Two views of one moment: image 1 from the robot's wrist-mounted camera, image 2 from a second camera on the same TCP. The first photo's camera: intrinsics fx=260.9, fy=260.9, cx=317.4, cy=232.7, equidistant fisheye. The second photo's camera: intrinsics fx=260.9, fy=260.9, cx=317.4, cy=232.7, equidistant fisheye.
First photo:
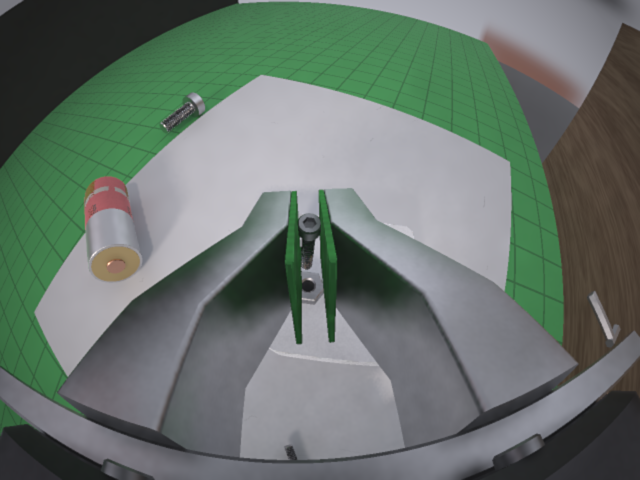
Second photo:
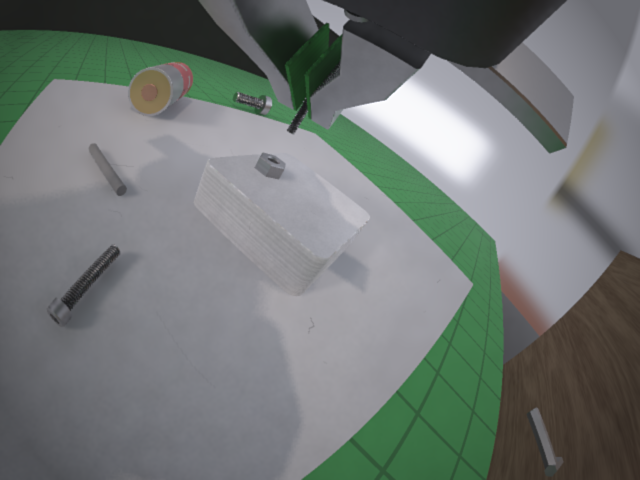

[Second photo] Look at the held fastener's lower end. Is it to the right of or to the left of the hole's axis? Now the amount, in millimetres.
0.7 mm right

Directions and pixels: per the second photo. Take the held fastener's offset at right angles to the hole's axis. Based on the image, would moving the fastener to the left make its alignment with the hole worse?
No

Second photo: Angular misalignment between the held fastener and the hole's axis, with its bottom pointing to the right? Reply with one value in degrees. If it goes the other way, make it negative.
-1.8

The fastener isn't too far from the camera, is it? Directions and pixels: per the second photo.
Yes, it is.

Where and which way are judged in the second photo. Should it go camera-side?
Yes.

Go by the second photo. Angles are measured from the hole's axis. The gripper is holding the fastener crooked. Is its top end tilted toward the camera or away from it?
toward

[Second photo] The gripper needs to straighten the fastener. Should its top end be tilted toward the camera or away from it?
away
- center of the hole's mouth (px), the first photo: [307, 285]
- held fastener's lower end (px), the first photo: [306, 264]
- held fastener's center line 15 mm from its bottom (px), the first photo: [307, 246]
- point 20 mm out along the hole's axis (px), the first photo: [306, 264]
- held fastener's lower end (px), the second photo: [290, 132]
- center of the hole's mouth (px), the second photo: [273, 160]
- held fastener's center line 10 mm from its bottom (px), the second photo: [302, 112]
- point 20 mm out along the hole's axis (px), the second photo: [295, 119]
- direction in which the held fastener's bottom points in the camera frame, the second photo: [-0.52, 0.68, 0.52]
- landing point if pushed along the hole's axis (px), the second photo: [275, 159]
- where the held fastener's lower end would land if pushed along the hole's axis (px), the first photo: [307, 279]

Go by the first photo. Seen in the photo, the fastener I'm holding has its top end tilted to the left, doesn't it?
No

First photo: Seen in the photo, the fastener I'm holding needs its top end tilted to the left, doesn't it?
Yes
